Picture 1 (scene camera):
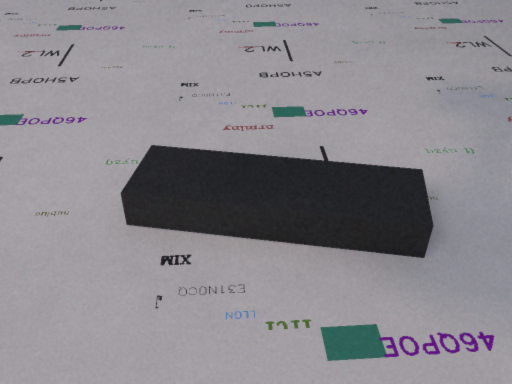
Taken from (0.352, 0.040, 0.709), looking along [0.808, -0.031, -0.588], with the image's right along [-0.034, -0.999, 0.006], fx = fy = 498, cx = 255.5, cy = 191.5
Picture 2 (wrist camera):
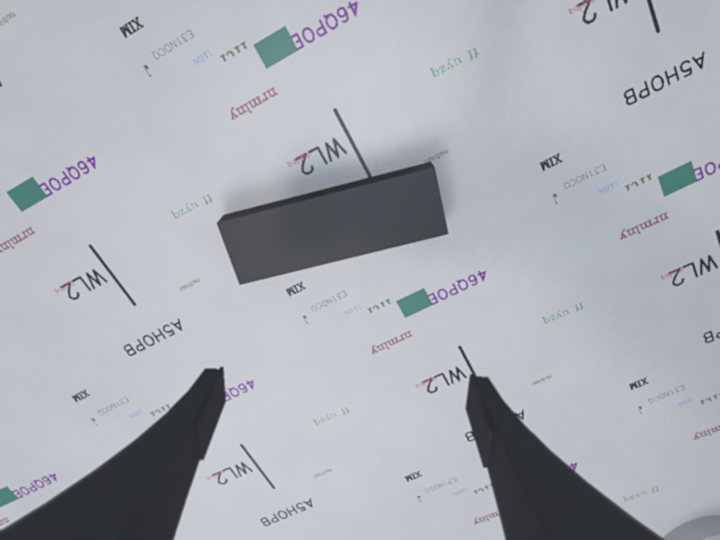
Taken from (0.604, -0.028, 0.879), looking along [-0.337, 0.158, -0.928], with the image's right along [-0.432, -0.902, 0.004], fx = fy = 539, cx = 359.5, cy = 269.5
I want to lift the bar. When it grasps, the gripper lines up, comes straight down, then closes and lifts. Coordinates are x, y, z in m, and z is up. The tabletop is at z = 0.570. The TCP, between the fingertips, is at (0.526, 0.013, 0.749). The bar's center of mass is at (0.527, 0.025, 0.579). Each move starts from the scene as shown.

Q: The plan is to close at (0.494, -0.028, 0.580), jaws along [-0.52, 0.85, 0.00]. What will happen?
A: It slips out as the fingers close.

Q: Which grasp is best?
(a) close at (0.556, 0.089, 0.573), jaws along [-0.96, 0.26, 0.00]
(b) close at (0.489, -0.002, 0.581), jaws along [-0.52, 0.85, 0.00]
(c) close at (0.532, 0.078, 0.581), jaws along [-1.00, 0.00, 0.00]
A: (c)

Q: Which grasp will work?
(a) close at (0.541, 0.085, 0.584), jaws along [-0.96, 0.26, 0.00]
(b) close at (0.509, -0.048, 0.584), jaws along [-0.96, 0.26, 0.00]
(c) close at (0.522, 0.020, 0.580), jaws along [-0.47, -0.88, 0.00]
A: (a)
